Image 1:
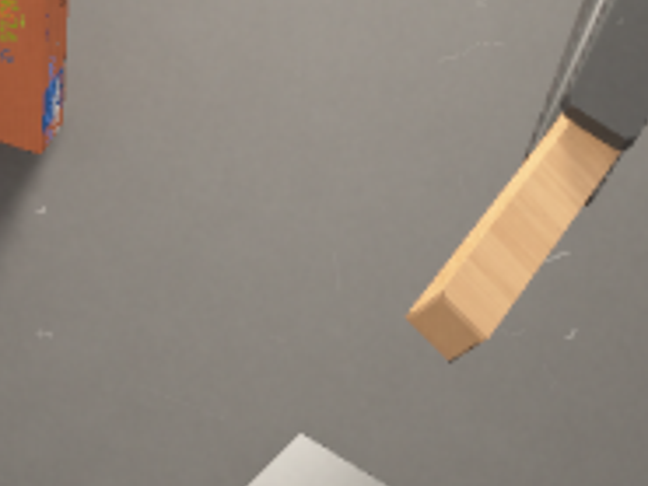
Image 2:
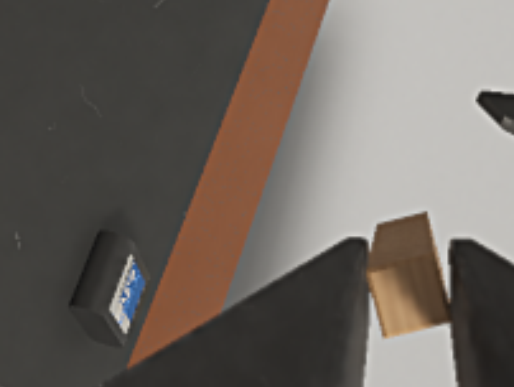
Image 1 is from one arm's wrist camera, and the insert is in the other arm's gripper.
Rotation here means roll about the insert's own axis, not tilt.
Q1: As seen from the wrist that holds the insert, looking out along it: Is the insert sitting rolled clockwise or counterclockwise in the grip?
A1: Counterclockwise
